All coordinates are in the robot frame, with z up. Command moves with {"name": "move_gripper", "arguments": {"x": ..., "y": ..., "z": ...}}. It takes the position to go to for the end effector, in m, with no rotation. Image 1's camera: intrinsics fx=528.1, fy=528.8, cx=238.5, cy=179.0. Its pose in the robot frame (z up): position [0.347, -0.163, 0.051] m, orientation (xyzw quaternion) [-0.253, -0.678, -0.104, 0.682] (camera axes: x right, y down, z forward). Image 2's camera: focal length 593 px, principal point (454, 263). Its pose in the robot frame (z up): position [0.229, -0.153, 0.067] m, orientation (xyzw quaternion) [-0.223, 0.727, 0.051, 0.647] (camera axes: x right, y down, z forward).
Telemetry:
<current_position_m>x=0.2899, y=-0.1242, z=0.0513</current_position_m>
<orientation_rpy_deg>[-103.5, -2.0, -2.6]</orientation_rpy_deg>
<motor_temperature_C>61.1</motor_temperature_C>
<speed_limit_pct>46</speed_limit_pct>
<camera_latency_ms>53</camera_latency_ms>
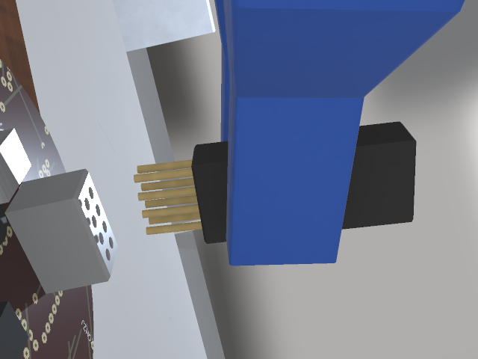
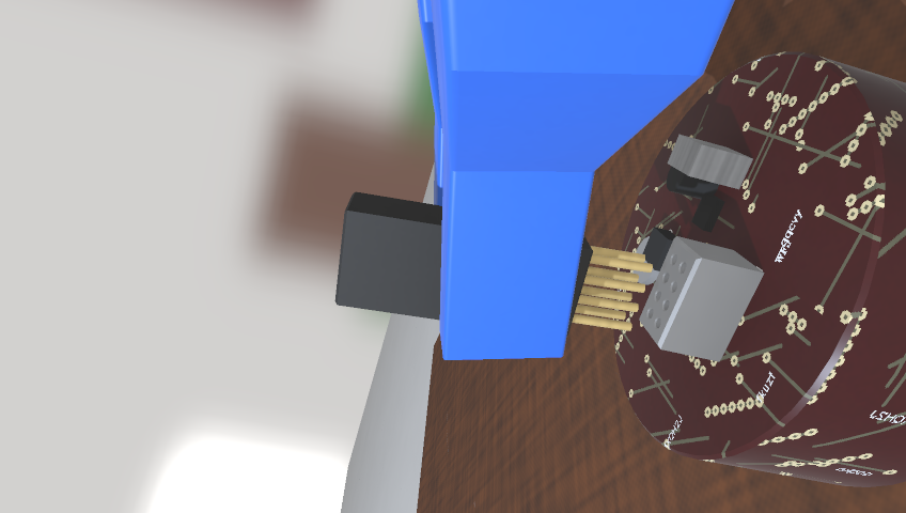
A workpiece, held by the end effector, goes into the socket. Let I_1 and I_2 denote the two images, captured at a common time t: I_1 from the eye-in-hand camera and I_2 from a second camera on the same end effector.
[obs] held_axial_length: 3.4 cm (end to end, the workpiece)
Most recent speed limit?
46%
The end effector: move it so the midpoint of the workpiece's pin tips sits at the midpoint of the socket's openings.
{"name": "move_gripper", "arguments": {"x": 0.2932, "y": -0.1240, "z": 0.0462}}
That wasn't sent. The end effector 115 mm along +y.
{"name": "move_gripper", "arguments": {"x": 0.2899, "y": -0.0092, "z": 0.0513}}
